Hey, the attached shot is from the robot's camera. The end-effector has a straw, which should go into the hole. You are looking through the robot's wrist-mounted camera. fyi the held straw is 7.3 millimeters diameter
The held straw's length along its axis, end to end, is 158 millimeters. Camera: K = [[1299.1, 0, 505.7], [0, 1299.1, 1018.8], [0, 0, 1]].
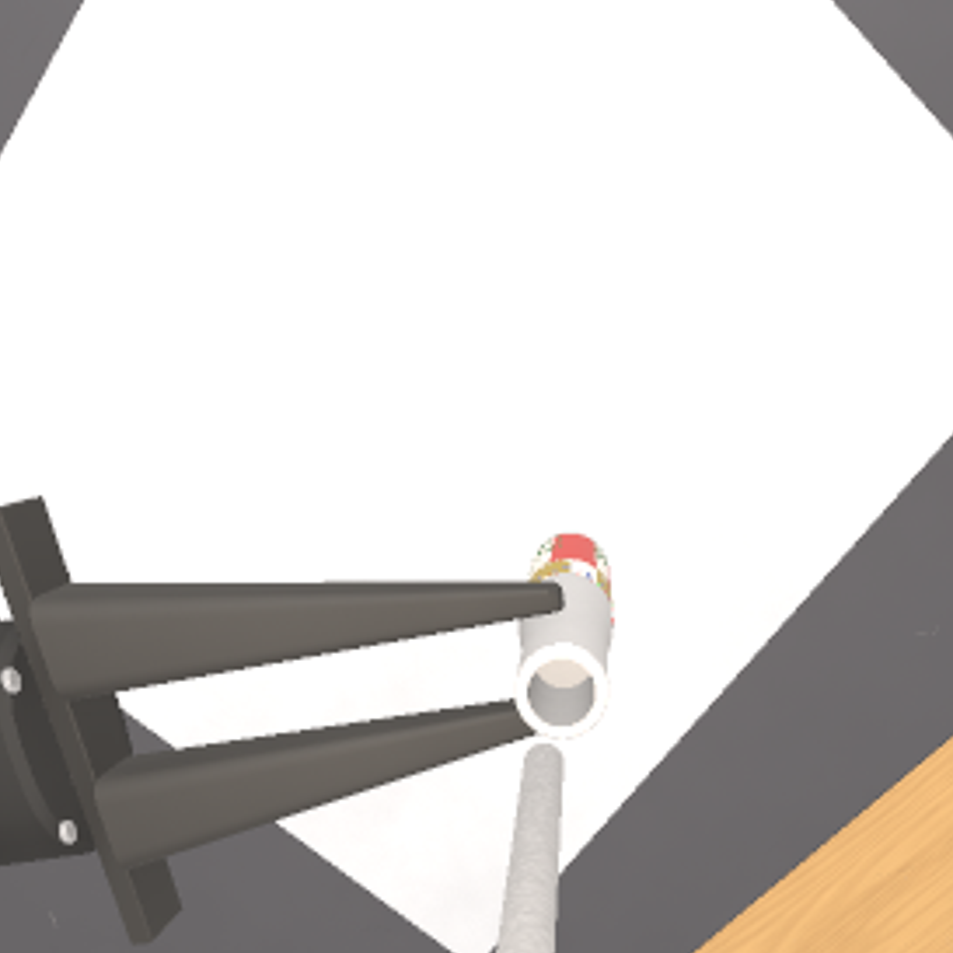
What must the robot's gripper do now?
Move the straw 0.0029 m right and 0.0105 m up in the image. Then push it straight in.
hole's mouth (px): [561, 693]
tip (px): [543, 762]
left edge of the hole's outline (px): [527, 692]
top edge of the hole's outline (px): [562, 658]
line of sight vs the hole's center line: 14 deg
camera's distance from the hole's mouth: 24.7 cm
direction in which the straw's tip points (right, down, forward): [0.05, -0.47, 0.88]
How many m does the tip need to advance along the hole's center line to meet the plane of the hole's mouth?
Unclear when looking along the axis: roughly 0.0000 to 0.0230 m. A side view would settle it.
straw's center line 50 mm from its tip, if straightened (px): [534, 860]
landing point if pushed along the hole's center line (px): [545, 749]
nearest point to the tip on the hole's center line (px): [560, 704]
